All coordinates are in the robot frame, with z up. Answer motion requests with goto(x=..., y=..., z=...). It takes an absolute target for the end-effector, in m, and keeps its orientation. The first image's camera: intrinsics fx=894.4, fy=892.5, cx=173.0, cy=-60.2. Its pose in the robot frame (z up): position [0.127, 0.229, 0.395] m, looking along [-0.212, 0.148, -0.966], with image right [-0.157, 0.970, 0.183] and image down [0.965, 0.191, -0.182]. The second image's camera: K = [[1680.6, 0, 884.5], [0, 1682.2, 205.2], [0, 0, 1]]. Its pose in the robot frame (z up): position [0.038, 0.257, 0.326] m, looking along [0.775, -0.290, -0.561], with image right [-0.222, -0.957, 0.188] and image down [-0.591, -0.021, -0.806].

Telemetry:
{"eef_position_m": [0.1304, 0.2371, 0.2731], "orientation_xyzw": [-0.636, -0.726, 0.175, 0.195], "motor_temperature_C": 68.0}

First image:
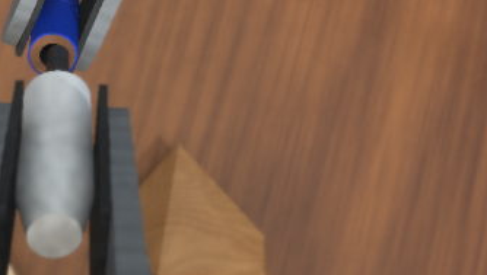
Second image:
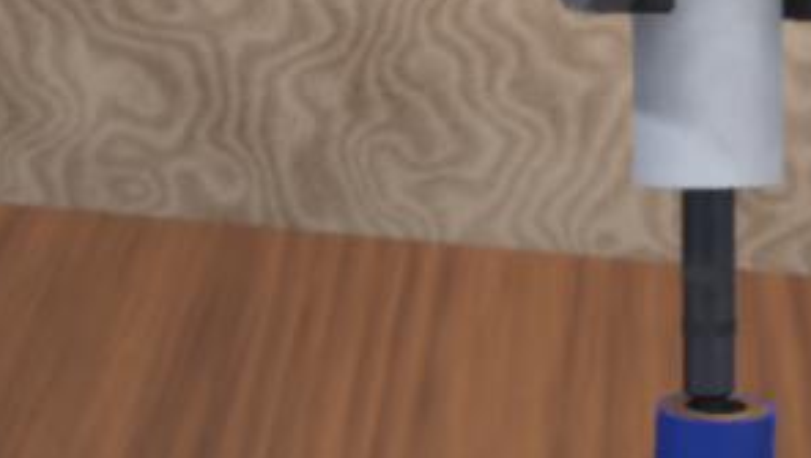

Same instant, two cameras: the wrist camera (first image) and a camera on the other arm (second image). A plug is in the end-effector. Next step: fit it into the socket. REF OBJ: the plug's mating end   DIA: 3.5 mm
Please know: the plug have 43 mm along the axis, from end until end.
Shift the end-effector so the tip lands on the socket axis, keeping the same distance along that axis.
goto(x=0.1312, y=0.2364, z=0.2727)
